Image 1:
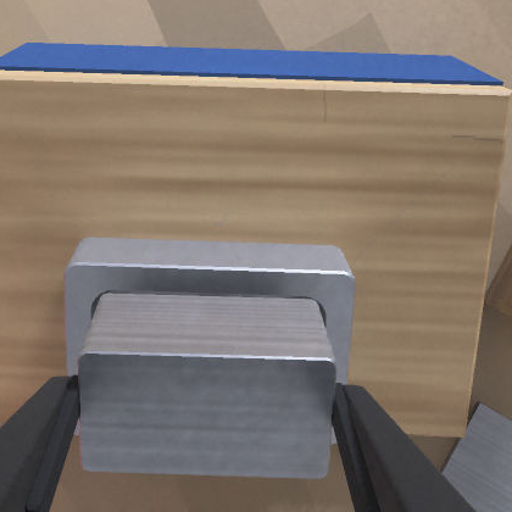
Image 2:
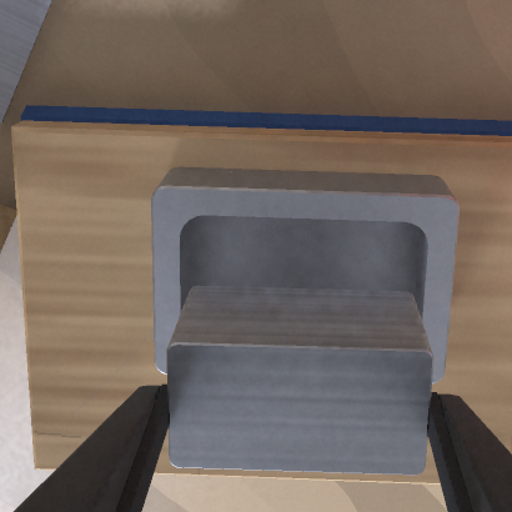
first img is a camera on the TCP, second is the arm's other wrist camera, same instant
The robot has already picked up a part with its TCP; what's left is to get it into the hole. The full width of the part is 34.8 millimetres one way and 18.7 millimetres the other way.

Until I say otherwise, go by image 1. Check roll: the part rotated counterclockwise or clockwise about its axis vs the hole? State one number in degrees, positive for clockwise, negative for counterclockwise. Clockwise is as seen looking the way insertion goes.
0
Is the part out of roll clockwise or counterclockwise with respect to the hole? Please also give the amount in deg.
0°
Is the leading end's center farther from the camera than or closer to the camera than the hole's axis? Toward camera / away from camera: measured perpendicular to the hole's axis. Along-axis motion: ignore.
closer
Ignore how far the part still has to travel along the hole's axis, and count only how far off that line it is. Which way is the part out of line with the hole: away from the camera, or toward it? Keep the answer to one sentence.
It is out of line toward the camera.
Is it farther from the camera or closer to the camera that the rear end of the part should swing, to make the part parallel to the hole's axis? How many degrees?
0°
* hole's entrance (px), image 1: (206,357)
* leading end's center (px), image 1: (207,349)
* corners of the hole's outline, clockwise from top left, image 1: (90,288), (328,297), (318,423), (91,415)
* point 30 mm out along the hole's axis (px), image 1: (204,455)
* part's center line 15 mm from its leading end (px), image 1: (206,395)
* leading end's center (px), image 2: (300,343)
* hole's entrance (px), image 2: (302,289)
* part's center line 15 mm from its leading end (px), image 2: (299,389)
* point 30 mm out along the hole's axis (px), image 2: (299,371)
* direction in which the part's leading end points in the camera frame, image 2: [0.02, -0.29, 0.96]
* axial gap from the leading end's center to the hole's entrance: 8.7 mm
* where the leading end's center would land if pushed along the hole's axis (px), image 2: (300,321)
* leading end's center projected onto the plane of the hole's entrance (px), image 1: (208,327)
